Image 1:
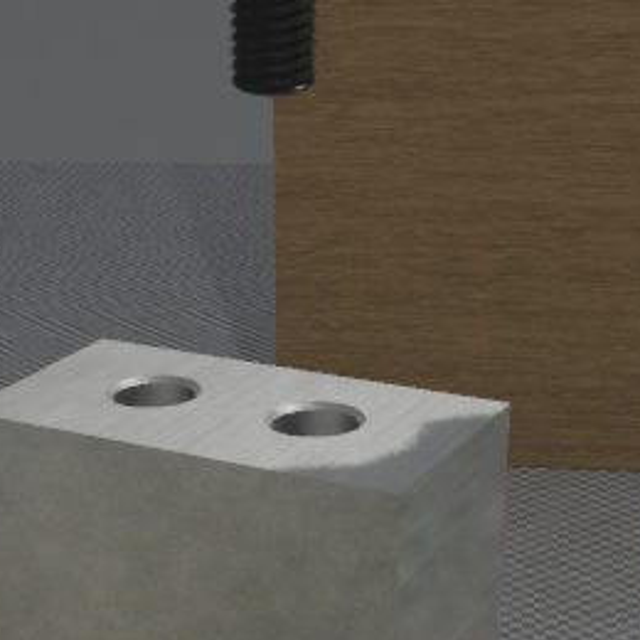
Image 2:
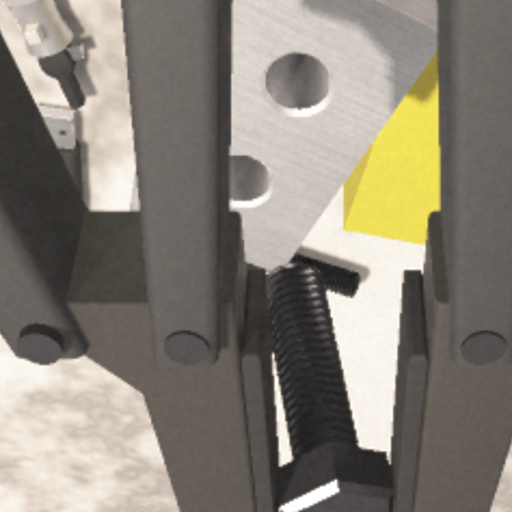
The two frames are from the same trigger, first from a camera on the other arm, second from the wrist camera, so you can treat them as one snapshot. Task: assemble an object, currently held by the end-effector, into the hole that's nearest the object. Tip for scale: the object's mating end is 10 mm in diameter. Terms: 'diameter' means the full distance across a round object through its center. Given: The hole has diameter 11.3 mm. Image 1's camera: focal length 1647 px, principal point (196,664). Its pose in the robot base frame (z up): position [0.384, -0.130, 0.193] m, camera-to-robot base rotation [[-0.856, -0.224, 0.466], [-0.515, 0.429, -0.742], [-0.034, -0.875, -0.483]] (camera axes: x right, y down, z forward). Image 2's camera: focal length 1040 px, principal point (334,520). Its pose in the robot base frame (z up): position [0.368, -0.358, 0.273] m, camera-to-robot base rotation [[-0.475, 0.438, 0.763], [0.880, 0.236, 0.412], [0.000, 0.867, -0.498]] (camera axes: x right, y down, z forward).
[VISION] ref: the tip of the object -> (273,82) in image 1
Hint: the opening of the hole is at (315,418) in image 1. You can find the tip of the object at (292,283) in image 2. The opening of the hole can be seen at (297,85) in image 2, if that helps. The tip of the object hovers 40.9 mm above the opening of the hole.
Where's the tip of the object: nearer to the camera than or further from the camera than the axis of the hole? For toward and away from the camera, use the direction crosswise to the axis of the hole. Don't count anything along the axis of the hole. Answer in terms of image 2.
Further
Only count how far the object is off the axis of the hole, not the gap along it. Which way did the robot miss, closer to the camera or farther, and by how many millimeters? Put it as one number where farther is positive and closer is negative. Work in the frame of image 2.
+4.8 mm
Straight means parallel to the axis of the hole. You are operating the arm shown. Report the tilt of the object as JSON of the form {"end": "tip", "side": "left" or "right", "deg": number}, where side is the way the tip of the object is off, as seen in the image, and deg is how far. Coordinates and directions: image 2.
{"end": "tip", "side": "left", "deg": 10}
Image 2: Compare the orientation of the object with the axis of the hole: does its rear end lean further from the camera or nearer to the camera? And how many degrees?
1° nearer
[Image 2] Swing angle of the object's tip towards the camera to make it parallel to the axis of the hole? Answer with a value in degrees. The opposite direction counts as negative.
1
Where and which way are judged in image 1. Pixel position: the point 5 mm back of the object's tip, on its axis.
(273,38)
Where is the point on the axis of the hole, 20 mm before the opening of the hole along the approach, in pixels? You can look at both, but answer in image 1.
(315,262)
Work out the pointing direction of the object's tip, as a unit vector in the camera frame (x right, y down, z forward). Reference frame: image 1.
[0.04, 0.78, 0.62]
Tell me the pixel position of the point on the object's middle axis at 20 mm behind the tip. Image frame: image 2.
(312,383)
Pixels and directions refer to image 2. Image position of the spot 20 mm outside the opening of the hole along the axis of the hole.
(295,166)
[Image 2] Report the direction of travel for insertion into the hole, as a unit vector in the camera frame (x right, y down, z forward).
[0.00, -0.87, 0.50]
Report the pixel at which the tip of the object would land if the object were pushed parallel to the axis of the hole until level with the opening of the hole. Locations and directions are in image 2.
(297,108)
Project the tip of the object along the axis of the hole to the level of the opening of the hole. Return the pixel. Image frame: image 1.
(277,418)
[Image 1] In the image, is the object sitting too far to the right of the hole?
No
